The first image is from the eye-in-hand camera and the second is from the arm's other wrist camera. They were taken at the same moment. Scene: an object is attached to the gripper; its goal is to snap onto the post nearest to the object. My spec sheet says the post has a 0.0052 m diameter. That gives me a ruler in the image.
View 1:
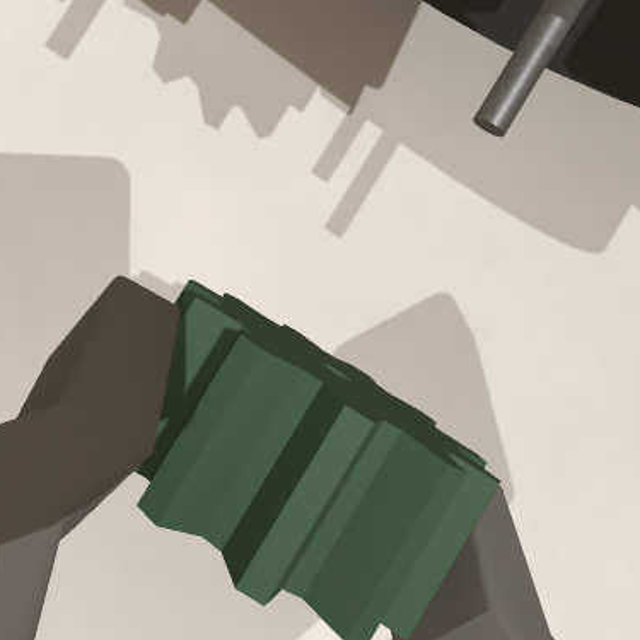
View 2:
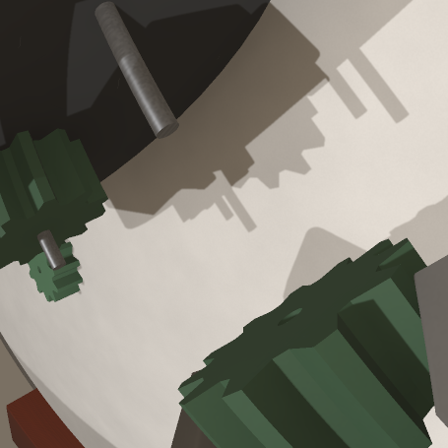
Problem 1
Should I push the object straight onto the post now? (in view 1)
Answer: Yes. It's lined up and straight, so slide it straight on.
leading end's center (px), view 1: [339, 373]
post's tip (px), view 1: [488, 127]
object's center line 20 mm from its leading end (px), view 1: [267, 492]
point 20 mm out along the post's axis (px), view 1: [419, 241]
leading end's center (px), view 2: [289, 316]
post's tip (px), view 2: [167, 130]
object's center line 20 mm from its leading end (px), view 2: [350, 393]
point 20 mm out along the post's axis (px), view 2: [220, 217]
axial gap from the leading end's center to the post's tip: 42.6 mm
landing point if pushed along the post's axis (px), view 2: [167, 130]
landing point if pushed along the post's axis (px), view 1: [488, 127]
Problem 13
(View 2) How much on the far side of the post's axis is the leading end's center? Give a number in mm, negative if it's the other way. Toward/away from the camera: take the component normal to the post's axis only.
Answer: 0.0
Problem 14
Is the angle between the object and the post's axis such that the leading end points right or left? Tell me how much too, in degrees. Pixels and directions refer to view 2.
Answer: 0°
